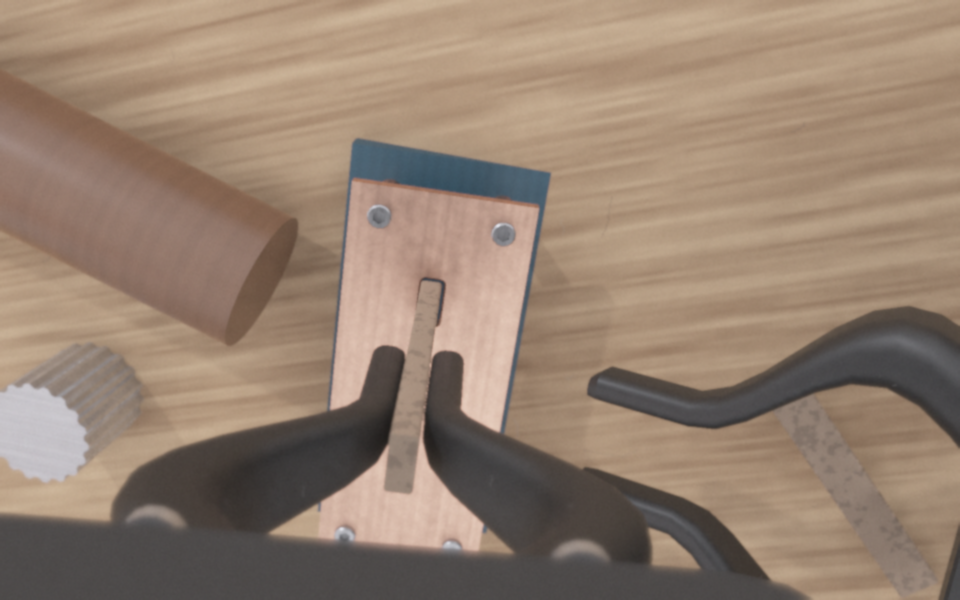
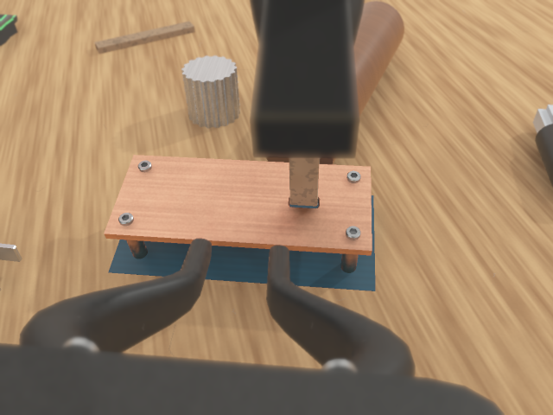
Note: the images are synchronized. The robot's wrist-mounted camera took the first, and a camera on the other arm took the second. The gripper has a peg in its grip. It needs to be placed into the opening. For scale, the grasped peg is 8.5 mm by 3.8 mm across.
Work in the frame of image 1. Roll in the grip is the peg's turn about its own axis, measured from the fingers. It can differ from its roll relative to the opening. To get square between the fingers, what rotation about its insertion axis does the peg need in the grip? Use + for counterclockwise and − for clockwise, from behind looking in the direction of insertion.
3°
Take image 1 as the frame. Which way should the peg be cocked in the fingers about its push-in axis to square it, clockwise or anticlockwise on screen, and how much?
anticlockwise, 3°
